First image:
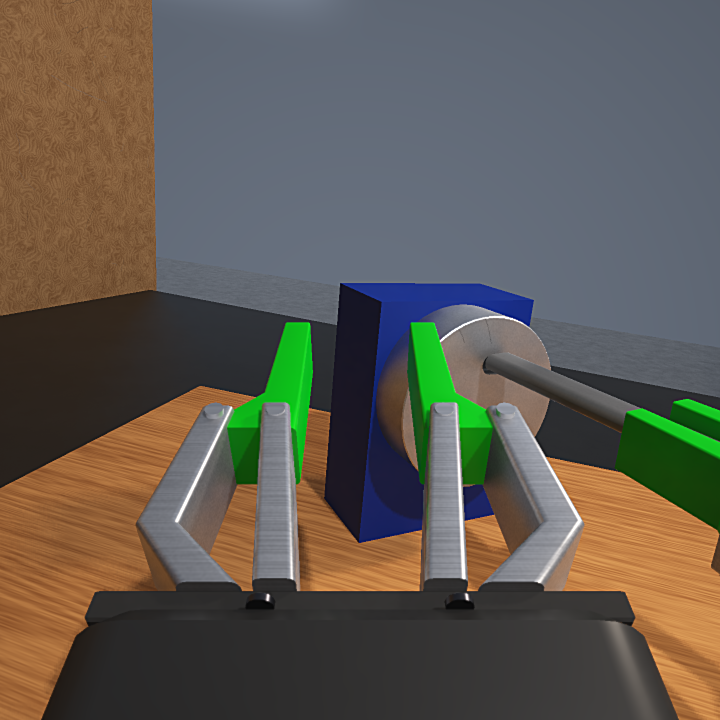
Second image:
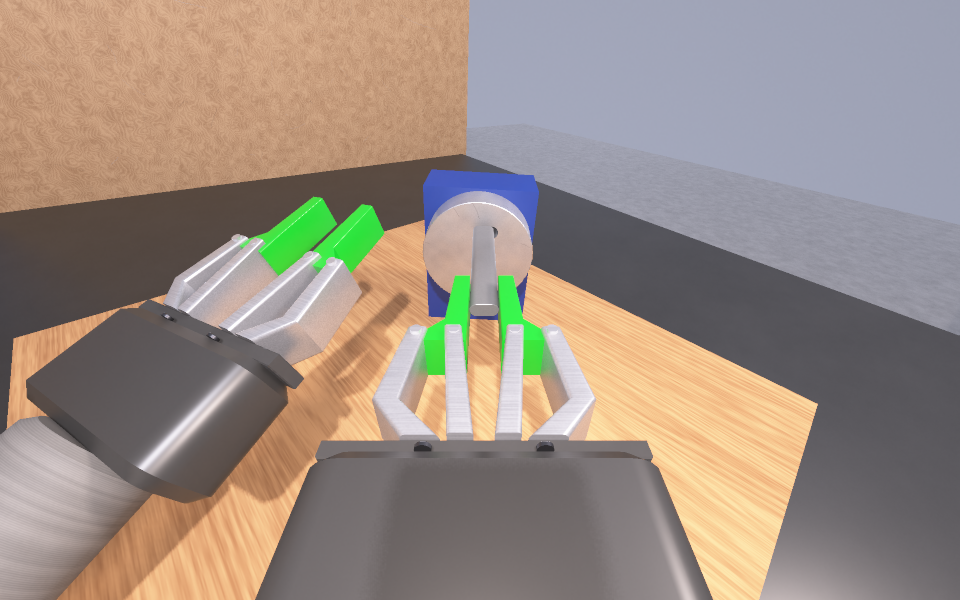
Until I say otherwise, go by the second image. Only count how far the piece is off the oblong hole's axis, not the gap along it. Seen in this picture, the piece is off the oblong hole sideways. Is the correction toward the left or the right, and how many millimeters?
Toward the right, 2.2 mm
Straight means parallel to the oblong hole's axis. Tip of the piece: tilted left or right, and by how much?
Left by 2°
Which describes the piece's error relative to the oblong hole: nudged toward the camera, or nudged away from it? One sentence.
It's nudged toward the camera.
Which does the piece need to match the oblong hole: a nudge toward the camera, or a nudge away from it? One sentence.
It needs a nudge away from the camera.
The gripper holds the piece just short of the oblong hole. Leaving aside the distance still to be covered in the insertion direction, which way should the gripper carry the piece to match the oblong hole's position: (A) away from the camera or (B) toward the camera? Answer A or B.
A
